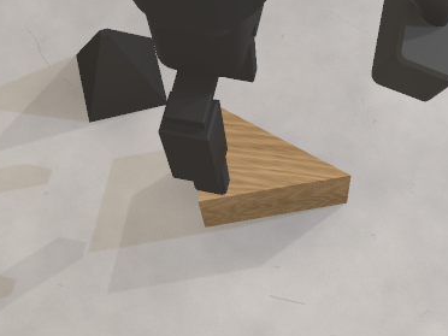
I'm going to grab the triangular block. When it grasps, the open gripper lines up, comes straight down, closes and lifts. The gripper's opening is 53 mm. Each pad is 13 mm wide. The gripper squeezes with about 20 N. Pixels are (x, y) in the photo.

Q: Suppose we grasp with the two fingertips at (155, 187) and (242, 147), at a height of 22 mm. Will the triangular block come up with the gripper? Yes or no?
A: No
